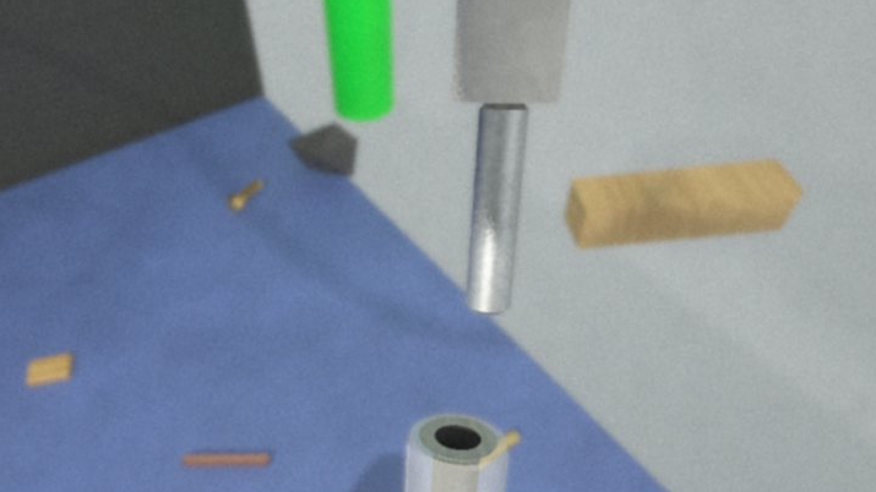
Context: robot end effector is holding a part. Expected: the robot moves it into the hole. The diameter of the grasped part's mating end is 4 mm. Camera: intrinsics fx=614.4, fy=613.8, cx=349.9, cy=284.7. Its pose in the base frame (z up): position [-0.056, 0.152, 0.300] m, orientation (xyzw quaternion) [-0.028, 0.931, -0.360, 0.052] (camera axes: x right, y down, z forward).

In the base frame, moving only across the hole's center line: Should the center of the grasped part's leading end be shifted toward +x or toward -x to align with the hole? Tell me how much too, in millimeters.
2 mm +x
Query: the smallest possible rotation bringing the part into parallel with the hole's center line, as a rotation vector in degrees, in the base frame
[0, 0, 0]
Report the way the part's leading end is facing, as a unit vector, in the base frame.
[0.03, 0.48, -0.88]
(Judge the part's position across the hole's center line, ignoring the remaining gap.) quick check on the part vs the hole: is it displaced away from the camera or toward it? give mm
toward the camera, 1 mm
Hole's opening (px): [457, 437]
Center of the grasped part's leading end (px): [487, 310]
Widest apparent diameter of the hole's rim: 47 px
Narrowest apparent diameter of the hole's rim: 26 px
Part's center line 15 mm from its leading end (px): [501, 139]
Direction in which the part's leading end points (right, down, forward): [0.00, 0.94, 0.33]
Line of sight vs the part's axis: 69°
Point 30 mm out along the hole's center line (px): [479, 130]
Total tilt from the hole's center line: 0°
